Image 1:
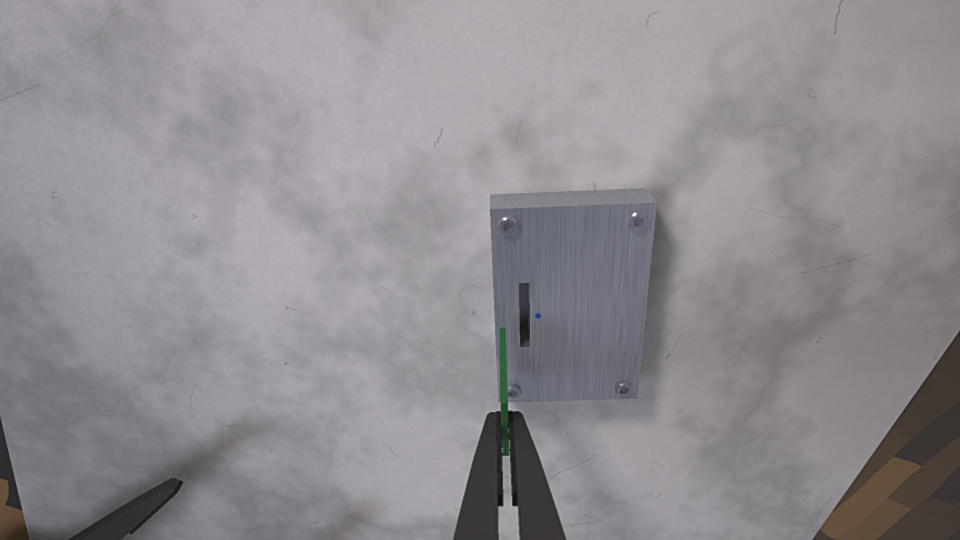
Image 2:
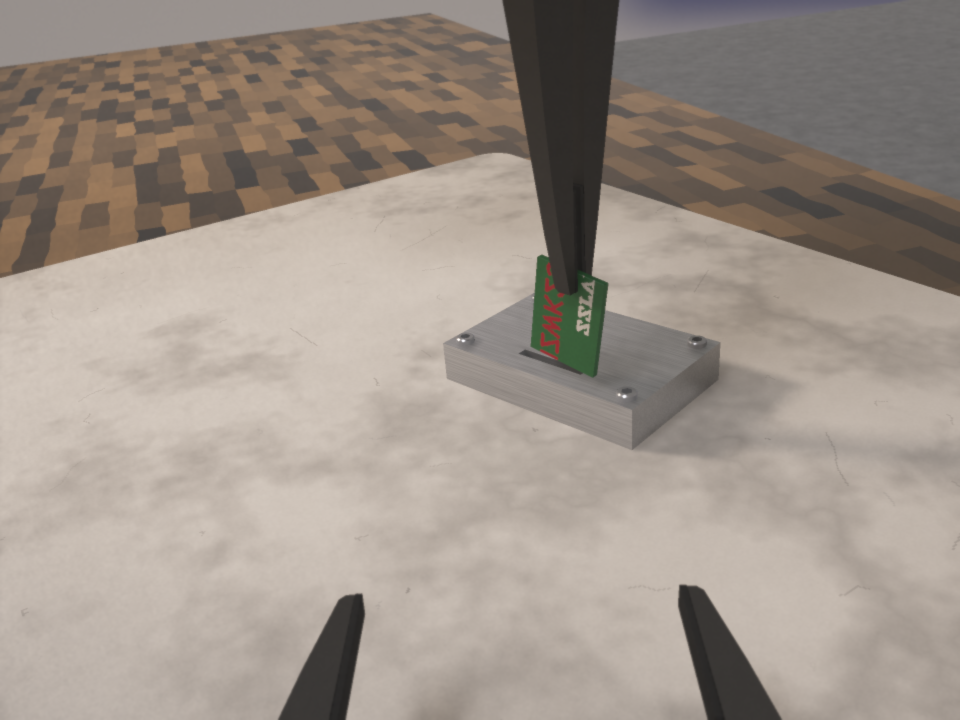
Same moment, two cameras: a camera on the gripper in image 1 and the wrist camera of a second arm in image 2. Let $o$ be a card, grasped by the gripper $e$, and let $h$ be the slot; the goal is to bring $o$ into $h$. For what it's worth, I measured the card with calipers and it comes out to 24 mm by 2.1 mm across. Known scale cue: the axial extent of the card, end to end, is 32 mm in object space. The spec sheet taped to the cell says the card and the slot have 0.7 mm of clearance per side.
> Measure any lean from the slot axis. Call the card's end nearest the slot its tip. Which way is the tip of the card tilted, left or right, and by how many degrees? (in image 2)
Left, 6 degrees
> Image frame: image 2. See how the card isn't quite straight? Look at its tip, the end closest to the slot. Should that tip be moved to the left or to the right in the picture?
Right
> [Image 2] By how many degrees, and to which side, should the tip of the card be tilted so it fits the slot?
6° to the right
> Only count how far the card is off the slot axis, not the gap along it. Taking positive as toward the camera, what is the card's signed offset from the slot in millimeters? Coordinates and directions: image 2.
+12.6 mm
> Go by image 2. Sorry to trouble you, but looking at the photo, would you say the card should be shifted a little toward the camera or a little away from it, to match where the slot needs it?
away
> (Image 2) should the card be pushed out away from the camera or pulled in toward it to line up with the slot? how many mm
pushed out away from the camera, 12.6 mm
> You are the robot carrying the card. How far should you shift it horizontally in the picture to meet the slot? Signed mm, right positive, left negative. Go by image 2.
-3.4 mm
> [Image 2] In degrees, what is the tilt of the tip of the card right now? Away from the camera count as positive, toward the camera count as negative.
+6°
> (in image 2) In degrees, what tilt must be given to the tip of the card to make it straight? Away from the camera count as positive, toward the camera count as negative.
-6°
